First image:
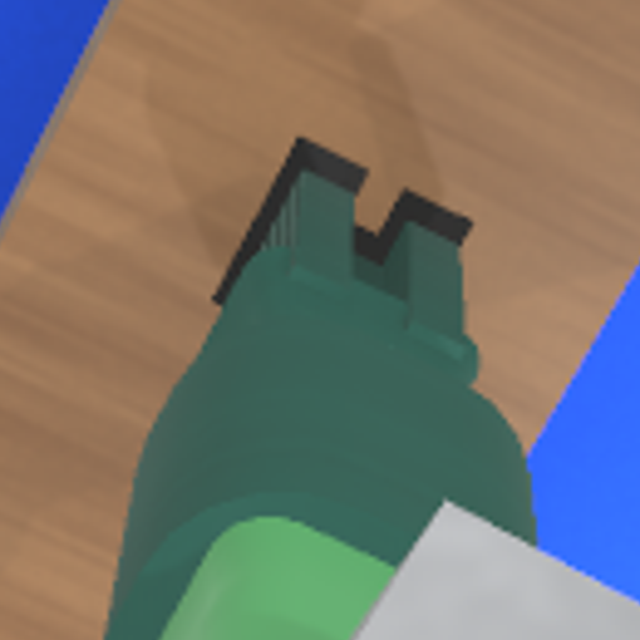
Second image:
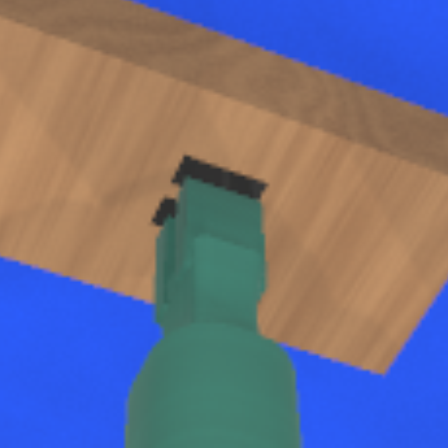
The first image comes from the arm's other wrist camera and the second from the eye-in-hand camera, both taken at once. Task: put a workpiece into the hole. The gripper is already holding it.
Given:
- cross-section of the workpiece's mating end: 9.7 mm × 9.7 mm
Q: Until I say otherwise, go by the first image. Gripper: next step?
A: It's lined up and straight, so push it straight in.
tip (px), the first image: (341, 278)
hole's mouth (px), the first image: (342, 261)
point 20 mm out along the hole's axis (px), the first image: (336, 393)
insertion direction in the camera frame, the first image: [0.00, -0.37, 0.93]
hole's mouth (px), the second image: (208, 203)
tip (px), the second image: (208, 217)
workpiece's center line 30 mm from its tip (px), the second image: (210, 393)
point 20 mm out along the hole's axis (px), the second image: (210, 310)
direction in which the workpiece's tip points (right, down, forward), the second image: [-0.01, -0.55, 0.83]
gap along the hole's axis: 3 mm
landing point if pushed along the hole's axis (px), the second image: (208, 203)
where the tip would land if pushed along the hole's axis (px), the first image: (342, 260)
